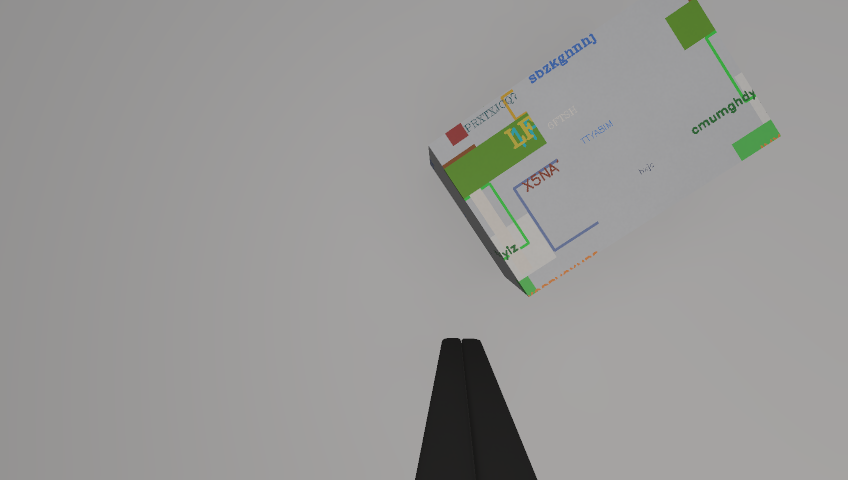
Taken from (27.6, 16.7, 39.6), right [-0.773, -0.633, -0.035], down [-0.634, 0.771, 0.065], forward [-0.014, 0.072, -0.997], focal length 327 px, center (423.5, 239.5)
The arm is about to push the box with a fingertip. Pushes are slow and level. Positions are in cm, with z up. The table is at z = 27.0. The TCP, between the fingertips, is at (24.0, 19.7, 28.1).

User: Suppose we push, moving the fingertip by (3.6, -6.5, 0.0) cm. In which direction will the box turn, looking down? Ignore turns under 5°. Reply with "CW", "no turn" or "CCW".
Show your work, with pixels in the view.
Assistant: The push goes from (460, 345) to (502, 138).
In the view, it goes mostly up.
The center of mass is at (575, 152). Projected to the push's height, it's at (569, 155).
The push's line passes left of the center of mass.
Pushing up, left of the center of mass, turns it clockwise.
Answer: CW
